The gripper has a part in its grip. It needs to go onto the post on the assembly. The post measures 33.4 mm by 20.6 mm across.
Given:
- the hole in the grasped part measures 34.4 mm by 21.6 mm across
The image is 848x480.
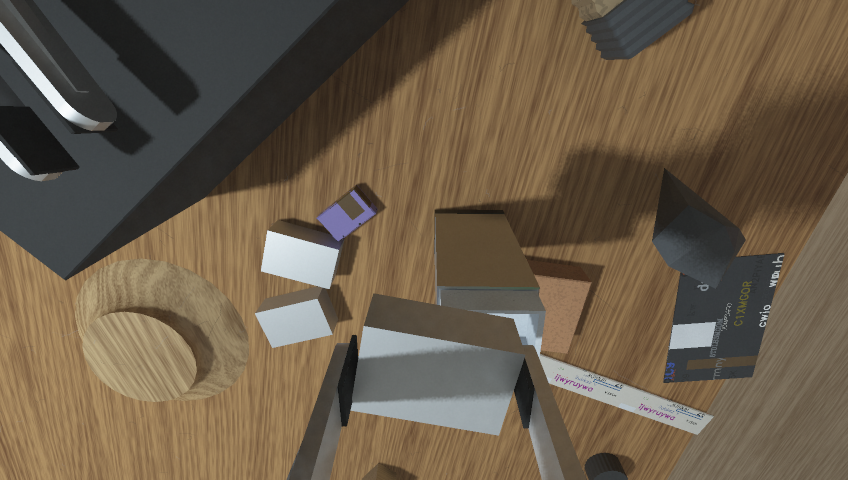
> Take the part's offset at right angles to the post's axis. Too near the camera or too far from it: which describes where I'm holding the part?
Too near the camera.
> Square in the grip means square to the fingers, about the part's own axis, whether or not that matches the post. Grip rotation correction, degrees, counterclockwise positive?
+10°
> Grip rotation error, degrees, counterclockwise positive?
-10°
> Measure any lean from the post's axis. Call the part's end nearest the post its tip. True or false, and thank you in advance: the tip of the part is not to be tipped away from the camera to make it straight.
True
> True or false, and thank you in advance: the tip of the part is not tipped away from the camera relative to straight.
False
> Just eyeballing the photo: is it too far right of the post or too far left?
It's too far left.
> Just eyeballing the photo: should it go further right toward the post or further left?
It should go further right.
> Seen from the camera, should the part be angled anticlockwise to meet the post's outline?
Yes
